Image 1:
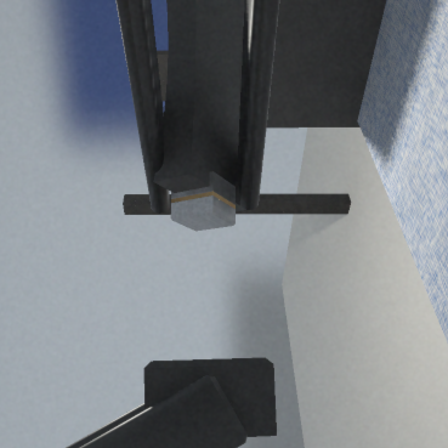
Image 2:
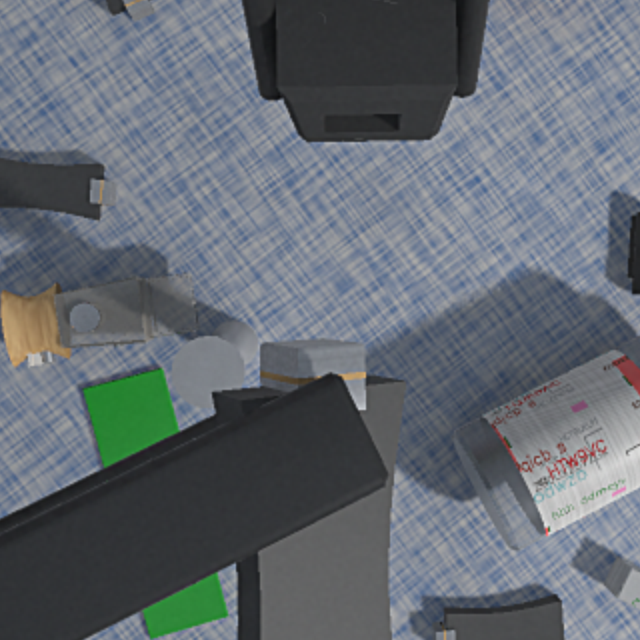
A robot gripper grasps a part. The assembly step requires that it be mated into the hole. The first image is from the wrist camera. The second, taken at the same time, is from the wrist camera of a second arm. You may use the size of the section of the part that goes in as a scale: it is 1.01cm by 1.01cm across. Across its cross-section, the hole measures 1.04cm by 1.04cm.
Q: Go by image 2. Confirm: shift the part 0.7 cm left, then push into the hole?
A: No. That move goes the wrong way. Swing the part's back end 3° closer to the camera, pivoting on its tip. Twist it 35° counterclockwise, as seen from its back end. Move the part 0.7 cm right. Then push it straight in.
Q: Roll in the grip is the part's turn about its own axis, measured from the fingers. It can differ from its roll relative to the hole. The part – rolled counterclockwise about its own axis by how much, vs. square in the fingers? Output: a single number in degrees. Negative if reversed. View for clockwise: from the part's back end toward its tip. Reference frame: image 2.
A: -29
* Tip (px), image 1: (203, 223)
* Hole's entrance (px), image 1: (205, 359)
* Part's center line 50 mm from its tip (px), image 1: (206, 3)
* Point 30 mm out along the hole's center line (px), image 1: (201, 228)
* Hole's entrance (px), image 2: (361, 123)
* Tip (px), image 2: (311, 342)
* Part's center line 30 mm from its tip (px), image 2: (314, 567)
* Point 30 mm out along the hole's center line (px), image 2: (365, 348)
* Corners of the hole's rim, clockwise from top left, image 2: (320, 115), (402, 113), (399, 131), (325, 132)
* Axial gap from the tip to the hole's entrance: 2.9 cm
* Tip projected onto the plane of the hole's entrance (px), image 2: (308, 124)
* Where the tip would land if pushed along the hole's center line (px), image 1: (207, 359)
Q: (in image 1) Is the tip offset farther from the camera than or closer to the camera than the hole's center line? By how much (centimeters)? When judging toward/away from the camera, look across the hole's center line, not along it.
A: Closer, 0.7 cm
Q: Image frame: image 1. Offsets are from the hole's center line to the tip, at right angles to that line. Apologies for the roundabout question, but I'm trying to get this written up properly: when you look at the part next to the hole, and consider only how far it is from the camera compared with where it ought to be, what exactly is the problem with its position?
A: It's too close to the camera
